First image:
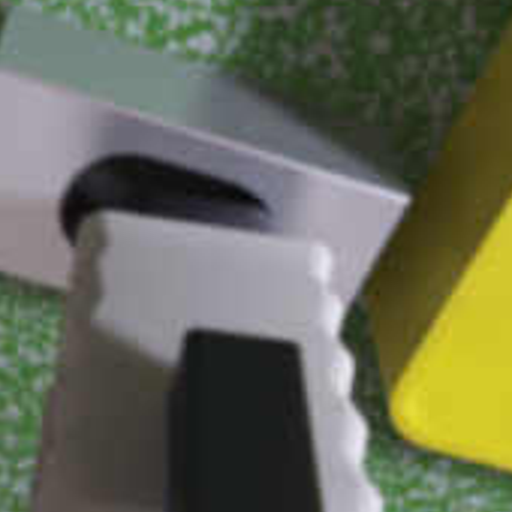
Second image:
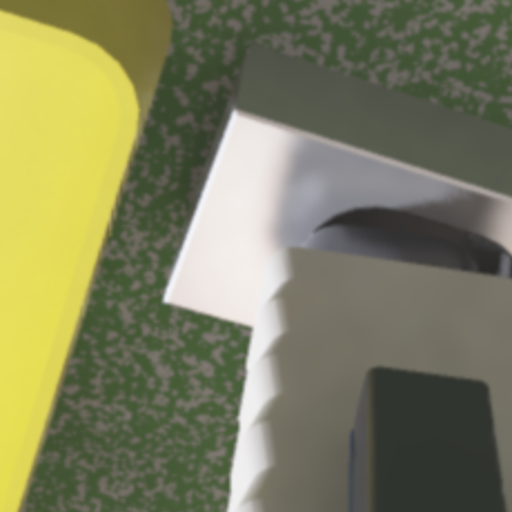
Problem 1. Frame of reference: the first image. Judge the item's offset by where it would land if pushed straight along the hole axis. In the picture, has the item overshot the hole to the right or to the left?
It has overshot to the right.

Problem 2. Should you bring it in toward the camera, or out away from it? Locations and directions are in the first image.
In toward the camera

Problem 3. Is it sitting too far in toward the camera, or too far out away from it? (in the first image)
Too far out away from it

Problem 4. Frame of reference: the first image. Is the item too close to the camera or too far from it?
Too far

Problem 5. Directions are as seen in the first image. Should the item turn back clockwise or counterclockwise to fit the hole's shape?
clockwise
